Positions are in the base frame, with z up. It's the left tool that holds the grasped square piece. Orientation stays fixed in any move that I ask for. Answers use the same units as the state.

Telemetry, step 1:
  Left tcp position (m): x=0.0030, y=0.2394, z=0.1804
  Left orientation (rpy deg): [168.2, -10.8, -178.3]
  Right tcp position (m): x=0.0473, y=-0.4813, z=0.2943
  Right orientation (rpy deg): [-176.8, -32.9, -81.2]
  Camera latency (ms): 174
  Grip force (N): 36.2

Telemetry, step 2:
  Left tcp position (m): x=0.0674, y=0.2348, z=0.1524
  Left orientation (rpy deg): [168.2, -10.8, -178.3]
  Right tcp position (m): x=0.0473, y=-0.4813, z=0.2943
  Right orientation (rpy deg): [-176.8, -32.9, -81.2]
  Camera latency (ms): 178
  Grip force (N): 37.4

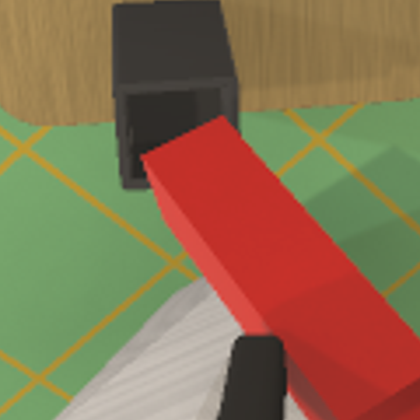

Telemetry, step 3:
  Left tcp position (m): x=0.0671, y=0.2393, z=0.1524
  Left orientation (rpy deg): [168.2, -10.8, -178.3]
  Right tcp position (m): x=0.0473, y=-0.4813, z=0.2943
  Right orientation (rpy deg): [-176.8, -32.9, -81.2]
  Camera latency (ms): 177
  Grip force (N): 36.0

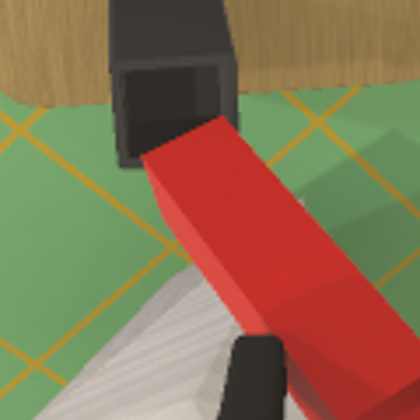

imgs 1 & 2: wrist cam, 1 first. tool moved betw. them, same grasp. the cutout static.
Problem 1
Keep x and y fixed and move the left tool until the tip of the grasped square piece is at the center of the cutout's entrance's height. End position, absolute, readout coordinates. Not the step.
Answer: x=0.0671, y=0.2393, z=0.1401

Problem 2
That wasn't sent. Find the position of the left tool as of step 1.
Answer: x=0.0030, y=0.2394, z=0.1804

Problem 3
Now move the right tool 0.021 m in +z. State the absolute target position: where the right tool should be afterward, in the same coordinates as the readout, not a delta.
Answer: x=0.0473, y=-0.4813, z=0.3153
